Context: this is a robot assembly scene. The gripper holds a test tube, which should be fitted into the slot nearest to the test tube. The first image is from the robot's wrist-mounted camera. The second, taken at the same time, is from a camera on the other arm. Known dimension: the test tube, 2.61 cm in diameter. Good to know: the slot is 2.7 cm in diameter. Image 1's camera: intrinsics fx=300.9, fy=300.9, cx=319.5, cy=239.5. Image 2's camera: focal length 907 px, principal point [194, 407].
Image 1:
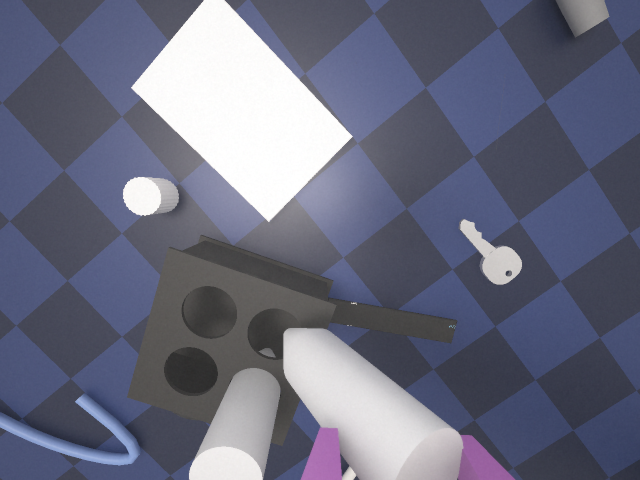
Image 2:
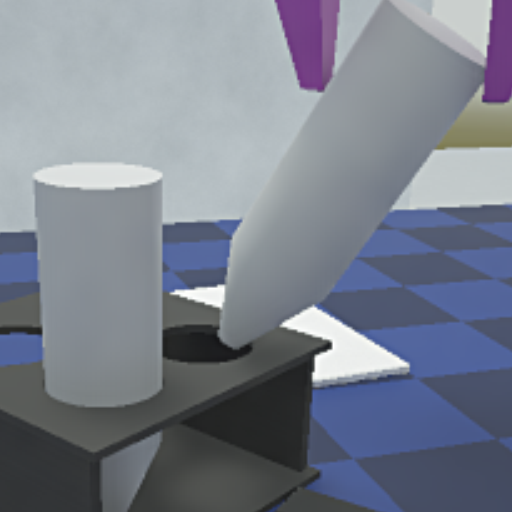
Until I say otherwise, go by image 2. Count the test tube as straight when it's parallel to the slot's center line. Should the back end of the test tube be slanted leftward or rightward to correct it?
It should be slanted leftward.
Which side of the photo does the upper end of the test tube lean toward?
The right.
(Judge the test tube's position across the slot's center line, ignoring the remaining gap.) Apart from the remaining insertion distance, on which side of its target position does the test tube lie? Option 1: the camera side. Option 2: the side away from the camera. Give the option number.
1
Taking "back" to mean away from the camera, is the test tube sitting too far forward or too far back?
too far forward
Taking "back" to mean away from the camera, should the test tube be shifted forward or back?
back
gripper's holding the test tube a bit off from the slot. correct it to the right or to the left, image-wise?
to the left
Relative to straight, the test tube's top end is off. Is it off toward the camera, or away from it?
toward
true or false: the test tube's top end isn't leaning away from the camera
true
